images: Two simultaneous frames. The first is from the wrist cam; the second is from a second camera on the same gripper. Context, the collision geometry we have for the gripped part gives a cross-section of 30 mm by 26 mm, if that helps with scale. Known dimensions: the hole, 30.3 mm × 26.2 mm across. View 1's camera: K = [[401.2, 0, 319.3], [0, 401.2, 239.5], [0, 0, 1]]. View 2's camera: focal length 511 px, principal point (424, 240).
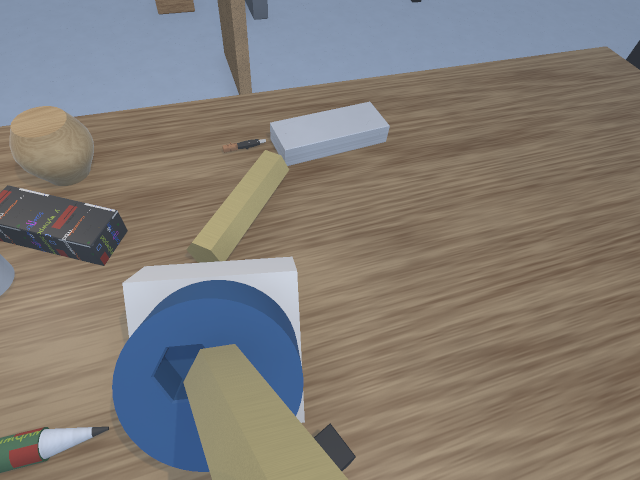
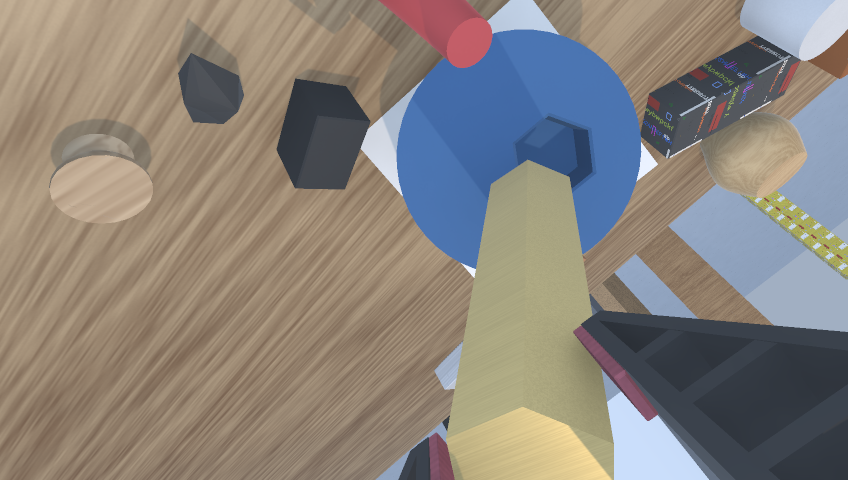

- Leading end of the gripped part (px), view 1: (219, 375)
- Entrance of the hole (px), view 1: (186, 373)
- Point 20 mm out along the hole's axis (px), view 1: (177, 396)
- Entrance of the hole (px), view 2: (554, 158)
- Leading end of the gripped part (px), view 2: (531, 200)
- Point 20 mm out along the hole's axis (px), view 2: (568, 162)
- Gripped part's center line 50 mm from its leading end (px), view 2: (530, 280)
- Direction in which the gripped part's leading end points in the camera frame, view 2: [0.18, -0.48, 0.86]
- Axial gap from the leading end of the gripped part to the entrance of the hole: 0.0124 m
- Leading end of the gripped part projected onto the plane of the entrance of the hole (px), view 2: (525, 195)
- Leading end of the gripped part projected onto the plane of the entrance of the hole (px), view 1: (222, 362)

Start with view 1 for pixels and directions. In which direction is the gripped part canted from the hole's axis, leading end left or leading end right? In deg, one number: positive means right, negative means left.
-13.7

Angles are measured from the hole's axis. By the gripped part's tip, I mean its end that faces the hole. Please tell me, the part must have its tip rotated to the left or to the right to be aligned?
To the right.

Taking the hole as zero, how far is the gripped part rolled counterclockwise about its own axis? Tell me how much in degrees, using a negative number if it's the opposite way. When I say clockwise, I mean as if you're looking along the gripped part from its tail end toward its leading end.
-2.5

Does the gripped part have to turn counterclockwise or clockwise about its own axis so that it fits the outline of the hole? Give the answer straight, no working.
Counterclockwise

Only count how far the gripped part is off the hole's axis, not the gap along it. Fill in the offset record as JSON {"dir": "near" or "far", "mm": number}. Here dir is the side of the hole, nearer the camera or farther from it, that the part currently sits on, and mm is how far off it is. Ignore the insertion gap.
{"dir": "near", "mm": 9.4}

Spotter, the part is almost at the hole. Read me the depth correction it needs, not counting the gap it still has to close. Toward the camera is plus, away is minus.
-9.4 mm

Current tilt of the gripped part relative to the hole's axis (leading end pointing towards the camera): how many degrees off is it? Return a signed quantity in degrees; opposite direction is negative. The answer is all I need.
-12.0

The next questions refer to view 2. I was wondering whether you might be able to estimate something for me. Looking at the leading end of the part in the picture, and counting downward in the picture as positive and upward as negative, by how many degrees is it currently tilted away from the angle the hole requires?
-15.7°
